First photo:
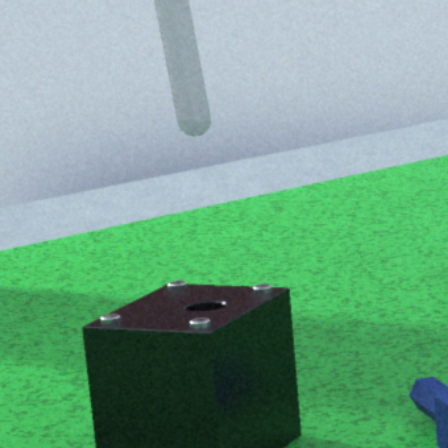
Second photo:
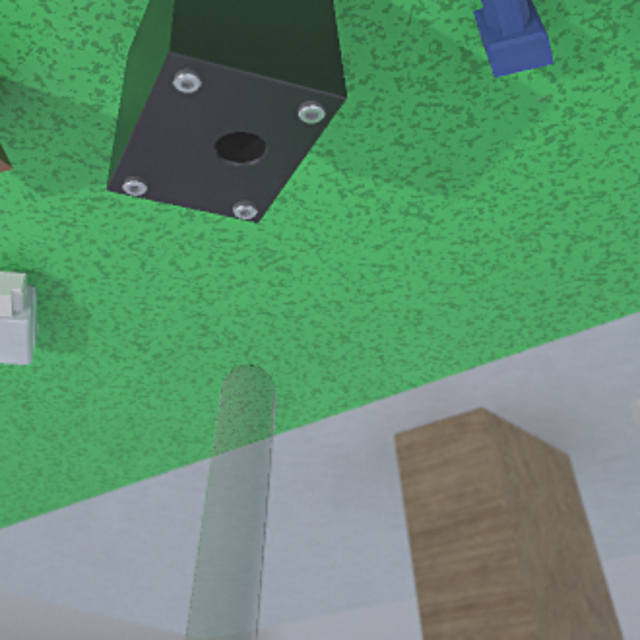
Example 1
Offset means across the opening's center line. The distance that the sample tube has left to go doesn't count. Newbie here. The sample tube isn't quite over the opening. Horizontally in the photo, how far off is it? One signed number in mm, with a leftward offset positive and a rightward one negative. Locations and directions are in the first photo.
-2.1 mm

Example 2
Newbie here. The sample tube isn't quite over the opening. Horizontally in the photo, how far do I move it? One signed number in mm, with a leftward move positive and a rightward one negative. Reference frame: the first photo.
+2.1 mm

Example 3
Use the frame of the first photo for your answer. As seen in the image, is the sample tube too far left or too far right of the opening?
Too far right

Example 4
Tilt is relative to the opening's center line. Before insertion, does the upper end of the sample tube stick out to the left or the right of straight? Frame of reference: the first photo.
left

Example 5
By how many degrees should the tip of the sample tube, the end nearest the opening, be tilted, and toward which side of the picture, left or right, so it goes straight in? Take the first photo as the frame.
5° to the left

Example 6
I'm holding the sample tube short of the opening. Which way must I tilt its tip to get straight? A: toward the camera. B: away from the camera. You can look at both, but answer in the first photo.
B

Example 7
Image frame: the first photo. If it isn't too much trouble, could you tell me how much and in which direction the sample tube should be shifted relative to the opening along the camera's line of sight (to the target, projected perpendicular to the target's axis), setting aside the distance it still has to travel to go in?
2.7 mm toward the camera

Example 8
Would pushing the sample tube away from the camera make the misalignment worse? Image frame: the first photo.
Yes
